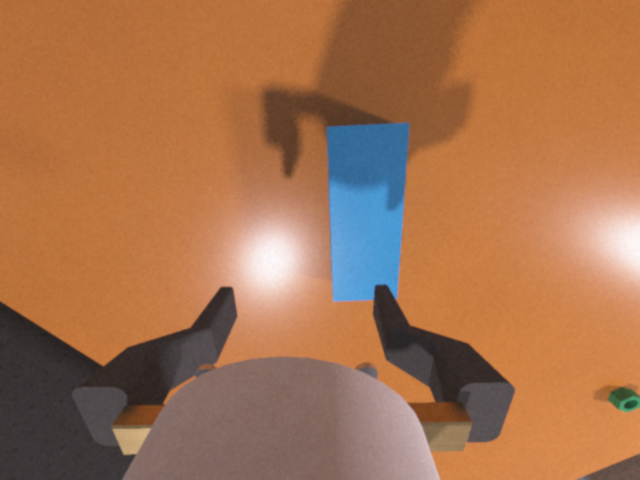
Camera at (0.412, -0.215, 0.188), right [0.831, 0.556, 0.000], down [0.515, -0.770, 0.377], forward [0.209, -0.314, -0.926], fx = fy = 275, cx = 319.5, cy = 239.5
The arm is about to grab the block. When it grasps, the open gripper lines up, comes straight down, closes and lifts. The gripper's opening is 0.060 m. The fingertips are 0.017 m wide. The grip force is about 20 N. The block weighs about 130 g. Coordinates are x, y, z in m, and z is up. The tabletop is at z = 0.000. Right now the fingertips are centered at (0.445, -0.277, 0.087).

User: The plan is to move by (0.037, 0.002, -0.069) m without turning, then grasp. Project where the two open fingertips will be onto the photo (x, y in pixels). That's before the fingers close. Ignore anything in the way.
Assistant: (313, 267) and (400, 266)

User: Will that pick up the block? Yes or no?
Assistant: Yes
